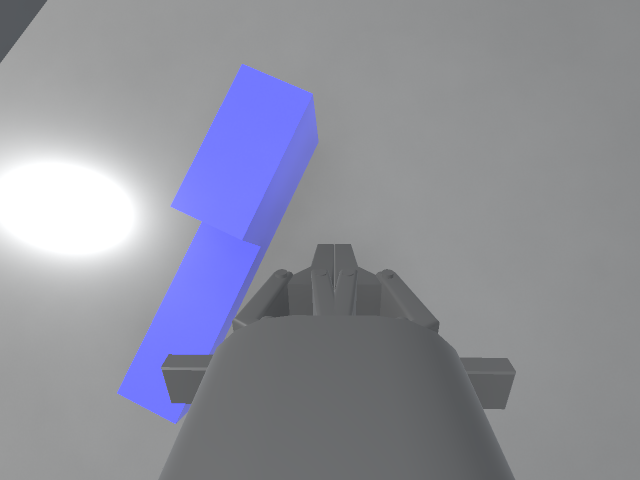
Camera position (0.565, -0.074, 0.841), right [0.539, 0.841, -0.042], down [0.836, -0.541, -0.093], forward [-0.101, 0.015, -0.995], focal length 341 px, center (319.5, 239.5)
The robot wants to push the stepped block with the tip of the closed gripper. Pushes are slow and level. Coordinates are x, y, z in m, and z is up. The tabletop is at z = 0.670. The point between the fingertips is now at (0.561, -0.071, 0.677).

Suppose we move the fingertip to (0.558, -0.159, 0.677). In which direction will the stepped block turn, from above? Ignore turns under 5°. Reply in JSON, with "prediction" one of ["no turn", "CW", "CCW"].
{"prediction": "CW"}
